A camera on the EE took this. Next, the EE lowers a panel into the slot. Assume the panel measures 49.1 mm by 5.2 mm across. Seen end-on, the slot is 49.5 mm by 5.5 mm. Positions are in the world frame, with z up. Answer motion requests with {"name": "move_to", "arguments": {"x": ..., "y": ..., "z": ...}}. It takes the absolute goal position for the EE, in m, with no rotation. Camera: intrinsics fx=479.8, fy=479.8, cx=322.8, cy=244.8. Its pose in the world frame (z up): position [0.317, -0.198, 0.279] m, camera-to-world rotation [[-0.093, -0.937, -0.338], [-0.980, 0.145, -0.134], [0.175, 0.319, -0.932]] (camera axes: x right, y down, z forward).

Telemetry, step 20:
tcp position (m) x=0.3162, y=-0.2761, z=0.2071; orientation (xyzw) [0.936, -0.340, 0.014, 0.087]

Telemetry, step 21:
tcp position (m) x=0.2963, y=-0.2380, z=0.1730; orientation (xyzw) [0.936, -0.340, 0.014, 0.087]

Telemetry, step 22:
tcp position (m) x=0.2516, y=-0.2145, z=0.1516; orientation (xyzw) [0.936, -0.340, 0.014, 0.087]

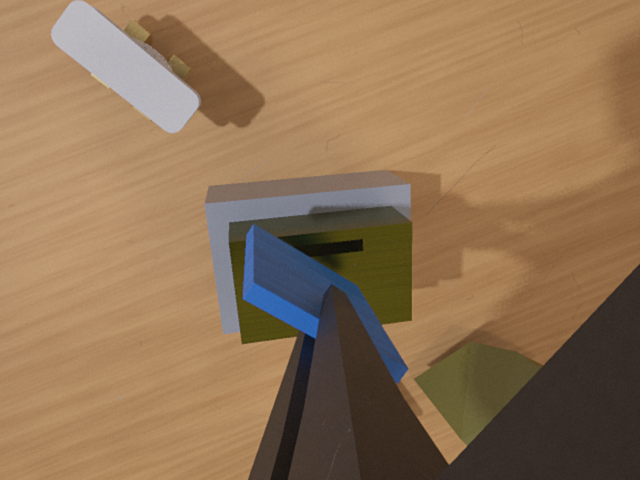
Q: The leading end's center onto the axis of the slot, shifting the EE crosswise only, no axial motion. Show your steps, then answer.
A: Now at x=0.2516, y=-0.2145, z=0.1516
Move by x=-0.0002, y=-0.0025, z=0.0000
x: 0.2516 - 0.0002 = 0.2514
y: -0.2145 - 0.0025 = -0.2170
z: 0.1516 + 0.0000 = 0.1516
Answer: {"name": "move_to", "arguments": {"x": 0.2514, "y": -0.2170, "z": 0.1516}}
